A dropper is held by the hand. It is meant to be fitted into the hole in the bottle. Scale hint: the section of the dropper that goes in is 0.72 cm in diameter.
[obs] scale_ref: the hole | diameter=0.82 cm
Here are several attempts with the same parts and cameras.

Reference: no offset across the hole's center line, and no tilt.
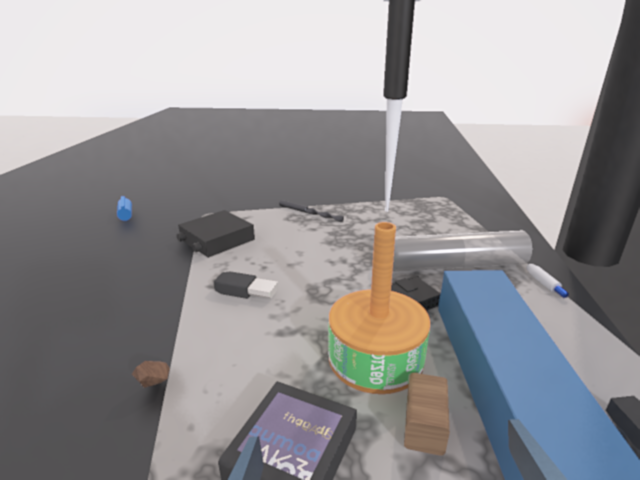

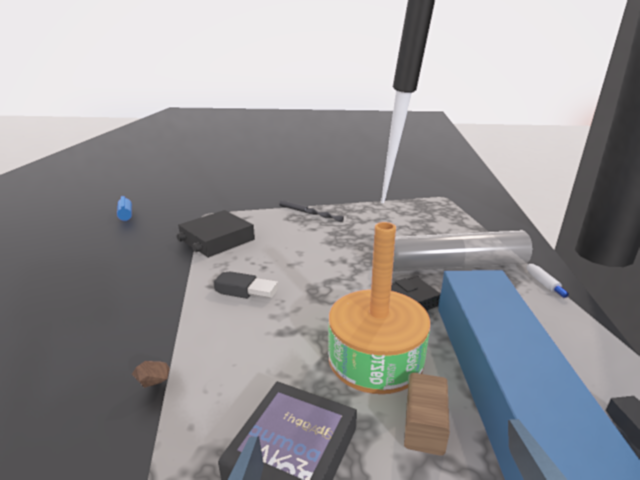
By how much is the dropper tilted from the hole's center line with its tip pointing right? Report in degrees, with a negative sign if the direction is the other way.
-6
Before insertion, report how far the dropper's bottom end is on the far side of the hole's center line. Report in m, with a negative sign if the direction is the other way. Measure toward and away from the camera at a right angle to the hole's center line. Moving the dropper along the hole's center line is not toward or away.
0.0007
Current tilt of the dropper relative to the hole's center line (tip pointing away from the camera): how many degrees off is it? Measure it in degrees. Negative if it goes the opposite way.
4

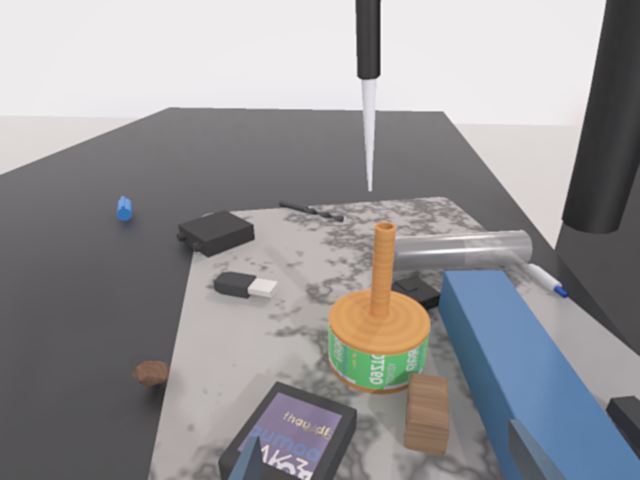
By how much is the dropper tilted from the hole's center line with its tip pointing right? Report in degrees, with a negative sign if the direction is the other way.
3
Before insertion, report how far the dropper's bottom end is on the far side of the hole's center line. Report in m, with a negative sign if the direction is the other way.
0.0067
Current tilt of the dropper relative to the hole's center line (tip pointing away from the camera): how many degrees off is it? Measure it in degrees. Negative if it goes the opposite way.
3

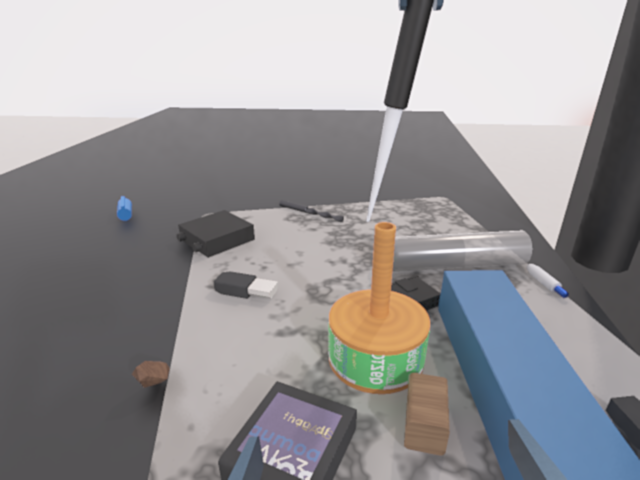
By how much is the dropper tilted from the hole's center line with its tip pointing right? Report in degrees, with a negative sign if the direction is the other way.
-10
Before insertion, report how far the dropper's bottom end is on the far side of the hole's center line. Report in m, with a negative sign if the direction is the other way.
-0.0093
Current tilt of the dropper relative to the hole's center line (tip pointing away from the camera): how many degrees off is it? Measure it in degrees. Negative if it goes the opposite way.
-3

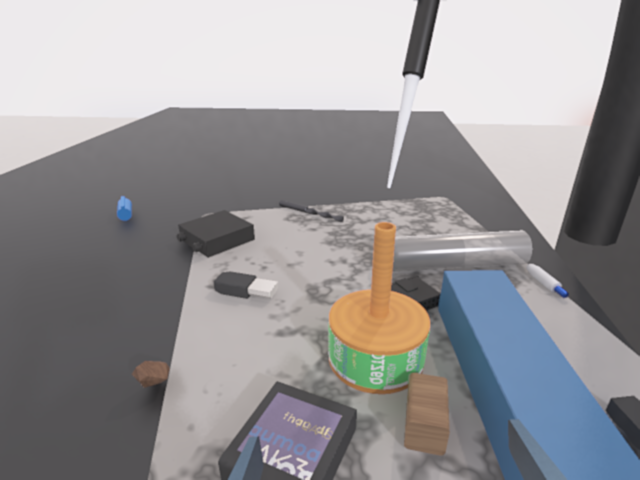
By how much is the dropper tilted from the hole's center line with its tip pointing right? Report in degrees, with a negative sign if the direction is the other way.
-8
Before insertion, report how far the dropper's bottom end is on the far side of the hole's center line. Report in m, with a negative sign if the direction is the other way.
-0.0003
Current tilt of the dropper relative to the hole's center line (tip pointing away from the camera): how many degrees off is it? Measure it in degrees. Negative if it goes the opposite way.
-26
